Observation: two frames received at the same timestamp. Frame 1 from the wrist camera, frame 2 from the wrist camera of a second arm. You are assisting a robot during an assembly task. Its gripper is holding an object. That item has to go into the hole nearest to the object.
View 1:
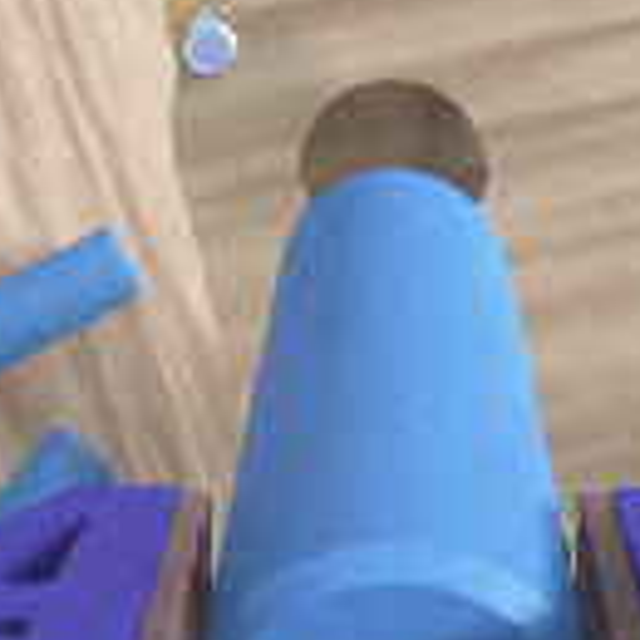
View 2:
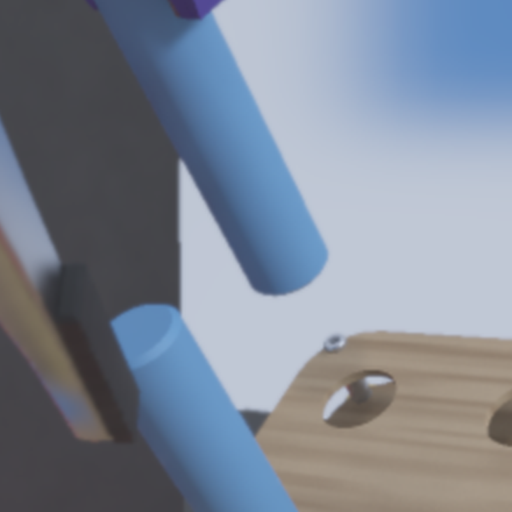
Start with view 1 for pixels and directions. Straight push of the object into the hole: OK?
Yes. It's lined up and straight, so guide it straight in.
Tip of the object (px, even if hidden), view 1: (392, 275)
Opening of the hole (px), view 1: (392, 172)
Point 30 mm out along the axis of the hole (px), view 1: (392, 254)
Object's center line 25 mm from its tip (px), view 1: (392, 381)
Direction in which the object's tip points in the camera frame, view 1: [0.00, -0.17, 0.99]
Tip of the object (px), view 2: (291, 271)
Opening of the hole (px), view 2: (357, 398)
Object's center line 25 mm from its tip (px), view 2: (237, 166)
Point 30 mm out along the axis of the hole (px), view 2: (302, 290)
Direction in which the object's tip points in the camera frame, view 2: [0.33, 0.69, 0.65]
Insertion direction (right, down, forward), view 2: [0.33, 0.69, 0.65]
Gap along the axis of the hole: 35.2 mm
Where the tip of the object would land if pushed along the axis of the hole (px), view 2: (357, 399)
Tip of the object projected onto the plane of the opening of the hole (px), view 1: (392, 176)

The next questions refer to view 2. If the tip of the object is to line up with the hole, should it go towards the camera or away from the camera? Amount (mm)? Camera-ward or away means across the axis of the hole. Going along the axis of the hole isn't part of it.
0.2 mm away
